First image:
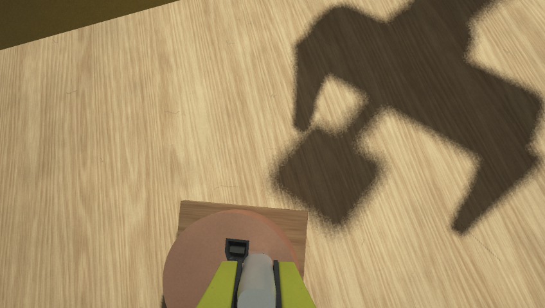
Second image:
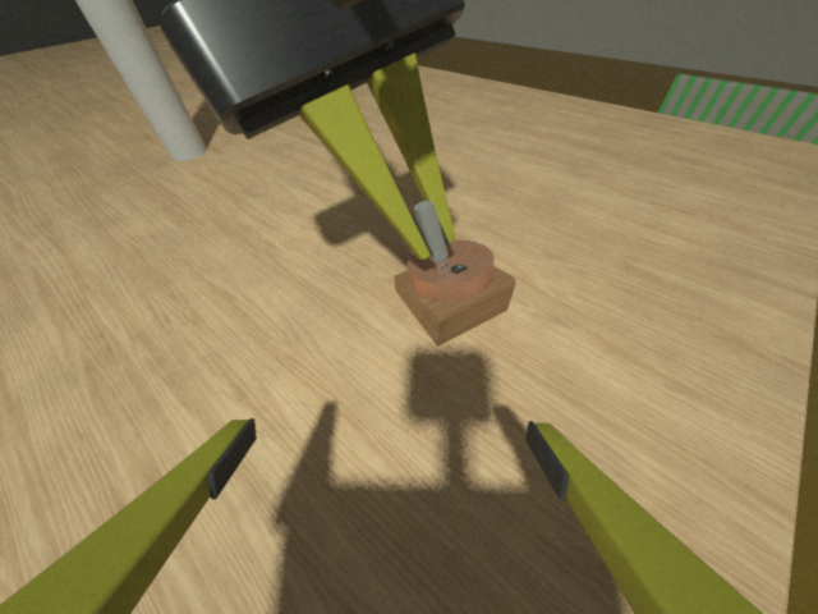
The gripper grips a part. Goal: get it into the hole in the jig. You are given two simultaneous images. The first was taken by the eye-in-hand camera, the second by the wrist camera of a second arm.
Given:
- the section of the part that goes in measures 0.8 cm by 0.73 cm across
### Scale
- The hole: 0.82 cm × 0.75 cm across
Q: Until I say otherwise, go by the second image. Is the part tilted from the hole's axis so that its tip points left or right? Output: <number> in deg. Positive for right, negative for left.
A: 8
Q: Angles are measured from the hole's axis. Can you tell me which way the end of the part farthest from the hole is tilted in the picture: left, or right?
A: Left
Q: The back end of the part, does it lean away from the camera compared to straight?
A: No
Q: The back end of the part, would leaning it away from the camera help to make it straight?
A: Yes
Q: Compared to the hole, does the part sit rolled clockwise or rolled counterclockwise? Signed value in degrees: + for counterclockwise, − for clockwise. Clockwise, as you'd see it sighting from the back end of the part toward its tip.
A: 3
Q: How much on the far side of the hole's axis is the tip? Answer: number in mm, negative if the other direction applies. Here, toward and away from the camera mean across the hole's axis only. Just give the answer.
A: -2.9
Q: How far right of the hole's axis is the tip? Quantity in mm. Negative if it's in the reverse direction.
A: -9.8
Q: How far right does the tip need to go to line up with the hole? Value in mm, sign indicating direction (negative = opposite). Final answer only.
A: 9.8
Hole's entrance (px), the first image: [236, 250]
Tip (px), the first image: [258, 259]
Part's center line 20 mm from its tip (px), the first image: [257, 274]
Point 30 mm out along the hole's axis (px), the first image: [213, 271]
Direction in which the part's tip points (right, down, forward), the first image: [-0.04, 0.08, 1.00]
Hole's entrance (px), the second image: [457, 268]
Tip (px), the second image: [443, 271]
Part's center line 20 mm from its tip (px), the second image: [435, 246]
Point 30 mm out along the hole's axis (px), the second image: [454, 226]
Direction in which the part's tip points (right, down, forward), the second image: [0.30, 0.70, 0.64]
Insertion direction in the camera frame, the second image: [0.16, 0.78, 0.60]
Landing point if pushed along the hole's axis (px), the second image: [443, 272]
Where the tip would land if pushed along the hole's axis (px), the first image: [258, 259]
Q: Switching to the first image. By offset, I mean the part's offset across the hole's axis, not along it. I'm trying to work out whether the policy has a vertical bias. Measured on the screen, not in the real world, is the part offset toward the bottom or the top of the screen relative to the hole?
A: Bottom
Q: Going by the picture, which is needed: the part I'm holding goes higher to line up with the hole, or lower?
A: higher
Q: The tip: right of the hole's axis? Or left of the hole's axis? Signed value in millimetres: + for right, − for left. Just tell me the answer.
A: 9.6
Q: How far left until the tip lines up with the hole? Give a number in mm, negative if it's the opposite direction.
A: 9.6
